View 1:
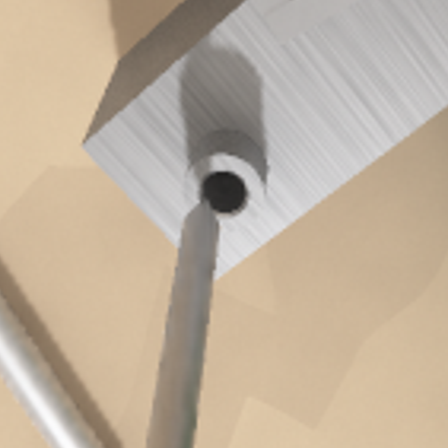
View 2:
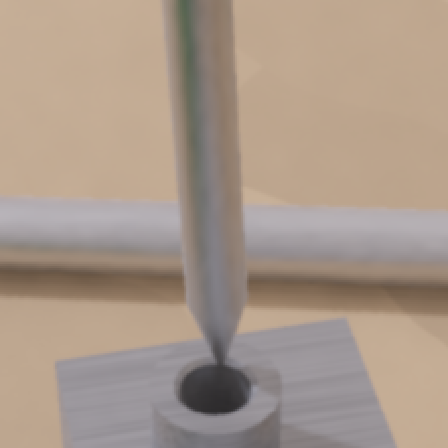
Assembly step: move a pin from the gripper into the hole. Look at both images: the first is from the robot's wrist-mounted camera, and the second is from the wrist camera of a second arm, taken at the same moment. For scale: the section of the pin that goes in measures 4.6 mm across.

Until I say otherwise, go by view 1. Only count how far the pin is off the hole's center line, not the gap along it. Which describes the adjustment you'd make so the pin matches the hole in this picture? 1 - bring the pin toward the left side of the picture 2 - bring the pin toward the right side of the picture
2

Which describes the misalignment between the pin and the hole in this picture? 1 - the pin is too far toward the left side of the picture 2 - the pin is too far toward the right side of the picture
1

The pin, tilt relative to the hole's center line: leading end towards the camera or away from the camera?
towards

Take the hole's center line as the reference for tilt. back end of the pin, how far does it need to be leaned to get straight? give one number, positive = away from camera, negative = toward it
-2°

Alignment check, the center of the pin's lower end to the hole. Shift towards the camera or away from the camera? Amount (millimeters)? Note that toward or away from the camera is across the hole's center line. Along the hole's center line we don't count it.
towards, 1.2 mm

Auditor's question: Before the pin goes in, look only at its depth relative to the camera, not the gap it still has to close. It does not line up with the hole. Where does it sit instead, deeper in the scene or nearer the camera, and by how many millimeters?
Deeper in the scene, 1.2 mm
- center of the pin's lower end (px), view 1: (205, 199)
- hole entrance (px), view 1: (223, 194)
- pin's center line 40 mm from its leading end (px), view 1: (178, 389)
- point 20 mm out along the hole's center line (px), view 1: (208, 271)
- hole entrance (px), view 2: (215, 385)
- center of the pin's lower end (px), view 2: (221, 362)
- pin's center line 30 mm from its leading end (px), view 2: (199, 41)
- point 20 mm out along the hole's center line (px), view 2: (215, 183)
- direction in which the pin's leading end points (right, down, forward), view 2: [0.13, 0.68, 0.72]
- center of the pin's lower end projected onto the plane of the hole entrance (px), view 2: (221, 364)
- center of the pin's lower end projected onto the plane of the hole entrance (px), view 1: (205, 199)
